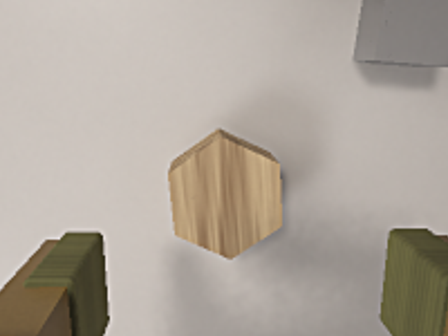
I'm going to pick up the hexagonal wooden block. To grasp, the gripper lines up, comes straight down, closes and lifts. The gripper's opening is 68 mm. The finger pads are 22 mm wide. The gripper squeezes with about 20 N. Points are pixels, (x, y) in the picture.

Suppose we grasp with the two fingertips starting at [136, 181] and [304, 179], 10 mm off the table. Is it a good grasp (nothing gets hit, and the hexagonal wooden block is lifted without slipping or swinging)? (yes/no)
yes
